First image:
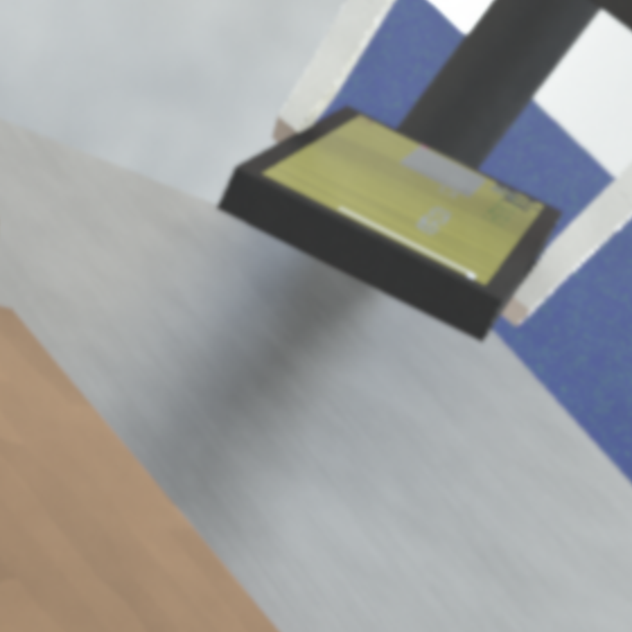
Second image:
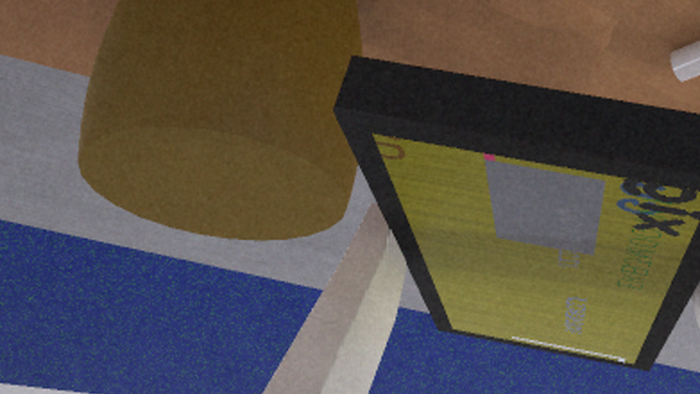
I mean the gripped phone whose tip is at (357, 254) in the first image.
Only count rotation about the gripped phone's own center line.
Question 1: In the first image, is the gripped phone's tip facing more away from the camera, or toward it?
Toward

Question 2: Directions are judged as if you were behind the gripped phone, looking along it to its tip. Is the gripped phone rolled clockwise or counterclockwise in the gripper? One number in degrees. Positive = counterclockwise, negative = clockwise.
-11

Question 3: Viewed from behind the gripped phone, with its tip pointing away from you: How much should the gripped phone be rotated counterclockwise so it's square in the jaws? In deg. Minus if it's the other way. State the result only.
11

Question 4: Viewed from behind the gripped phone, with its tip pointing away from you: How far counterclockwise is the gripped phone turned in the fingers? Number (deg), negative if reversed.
-11

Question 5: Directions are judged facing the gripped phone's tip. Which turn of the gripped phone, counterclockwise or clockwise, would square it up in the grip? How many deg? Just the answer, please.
11 degrees clockwise
